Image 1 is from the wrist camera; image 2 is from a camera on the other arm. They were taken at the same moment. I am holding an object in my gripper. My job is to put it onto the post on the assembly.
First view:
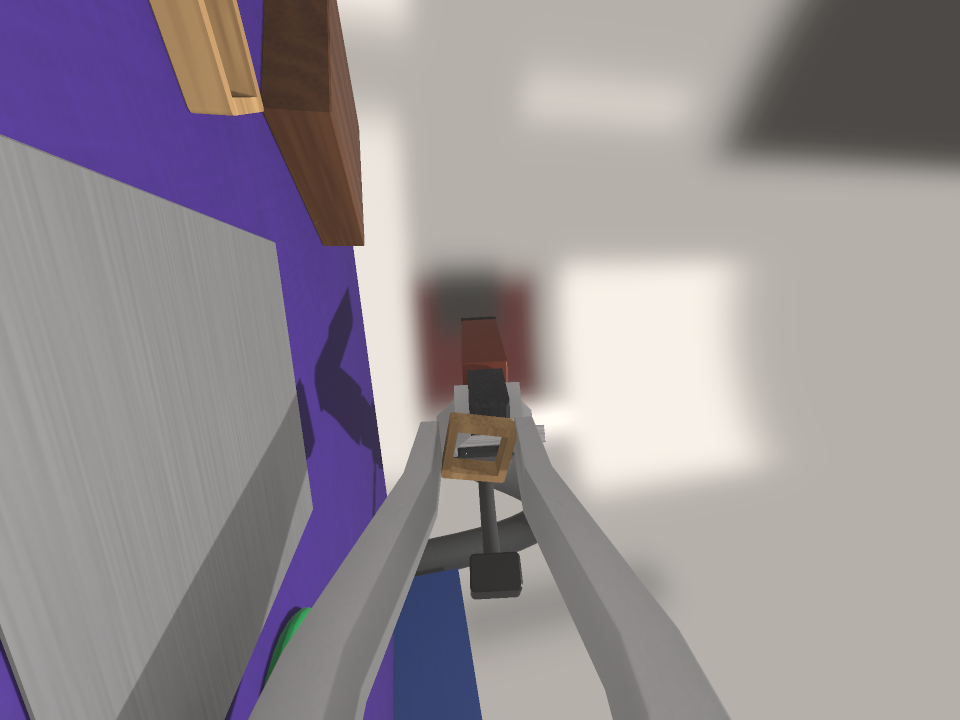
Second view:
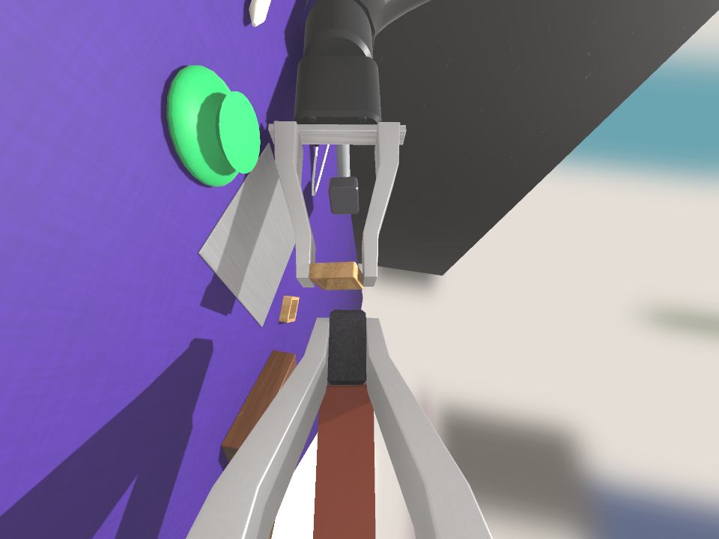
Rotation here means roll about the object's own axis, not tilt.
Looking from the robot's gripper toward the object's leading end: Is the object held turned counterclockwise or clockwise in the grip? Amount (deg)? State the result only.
13° clockwise

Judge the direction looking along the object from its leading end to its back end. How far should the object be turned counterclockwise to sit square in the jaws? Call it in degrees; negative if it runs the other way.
-13

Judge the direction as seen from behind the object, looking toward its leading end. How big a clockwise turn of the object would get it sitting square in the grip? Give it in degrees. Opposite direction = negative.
-13
